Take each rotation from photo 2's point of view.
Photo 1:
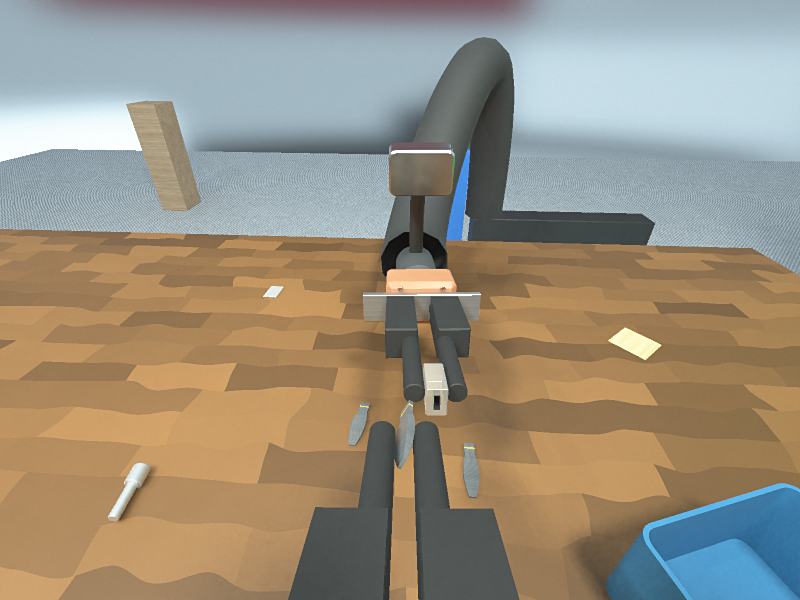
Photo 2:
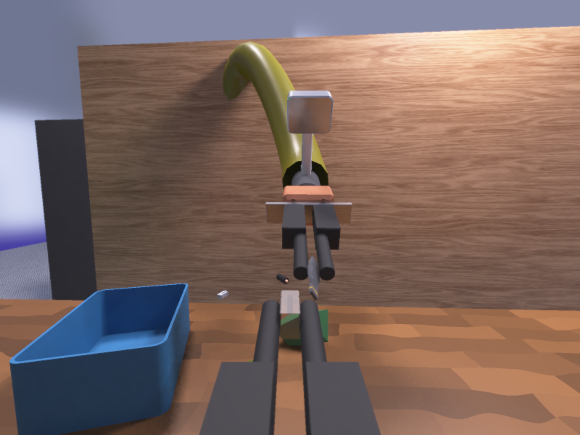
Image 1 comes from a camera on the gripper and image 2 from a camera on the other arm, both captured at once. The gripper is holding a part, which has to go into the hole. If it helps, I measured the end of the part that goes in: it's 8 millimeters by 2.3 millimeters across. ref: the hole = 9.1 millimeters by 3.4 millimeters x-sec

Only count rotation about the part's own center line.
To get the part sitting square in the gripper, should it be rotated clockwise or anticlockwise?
Clockwise
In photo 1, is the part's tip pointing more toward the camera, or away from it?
Away
